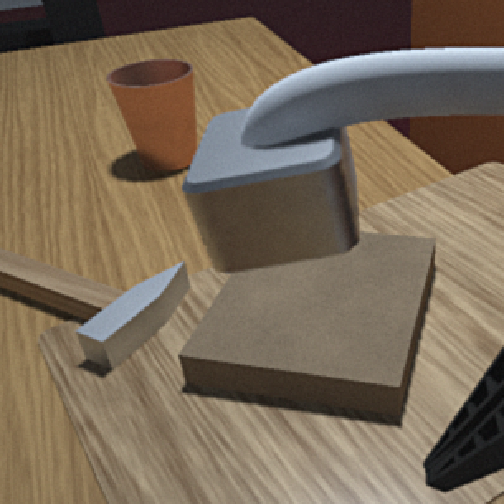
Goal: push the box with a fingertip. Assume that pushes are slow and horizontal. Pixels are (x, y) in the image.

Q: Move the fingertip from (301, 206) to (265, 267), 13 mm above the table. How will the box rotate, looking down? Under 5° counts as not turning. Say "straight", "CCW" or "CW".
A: CCW
